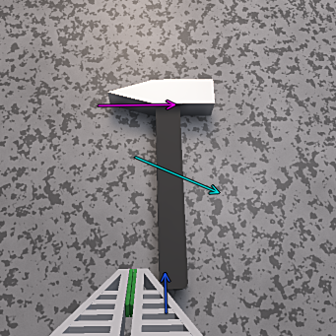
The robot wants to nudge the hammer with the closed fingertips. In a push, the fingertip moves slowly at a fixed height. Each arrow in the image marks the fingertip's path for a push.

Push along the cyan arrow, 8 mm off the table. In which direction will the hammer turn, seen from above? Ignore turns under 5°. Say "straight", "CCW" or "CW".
CCW
